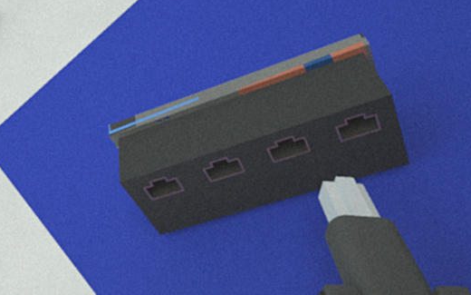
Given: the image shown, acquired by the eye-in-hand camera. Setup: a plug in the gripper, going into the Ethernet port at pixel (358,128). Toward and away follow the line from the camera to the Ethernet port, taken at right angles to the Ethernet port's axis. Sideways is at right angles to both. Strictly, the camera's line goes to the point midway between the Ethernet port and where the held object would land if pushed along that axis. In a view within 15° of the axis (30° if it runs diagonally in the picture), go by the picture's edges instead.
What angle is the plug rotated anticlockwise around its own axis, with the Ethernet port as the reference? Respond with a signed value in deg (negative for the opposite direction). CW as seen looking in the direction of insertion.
-28
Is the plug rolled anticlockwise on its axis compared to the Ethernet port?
No
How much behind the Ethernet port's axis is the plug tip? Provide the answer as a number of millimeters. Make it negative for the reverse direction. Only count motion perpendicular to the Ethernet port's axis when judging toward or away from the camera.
0.0
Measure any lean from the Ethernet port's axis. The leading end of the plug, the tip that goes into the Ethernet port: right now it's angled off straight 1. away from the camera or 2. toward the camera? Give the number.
1
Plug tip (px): (339, 190)
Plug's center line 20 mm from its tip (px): (365, 245)
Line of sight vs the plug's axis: 47°
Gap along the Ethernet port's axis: 18.9 mm
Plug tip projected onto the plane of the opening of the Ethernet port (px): (318, 142)
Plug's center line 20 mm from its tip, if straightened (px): (368, 252)
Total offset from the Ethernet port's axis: 13.4 mm
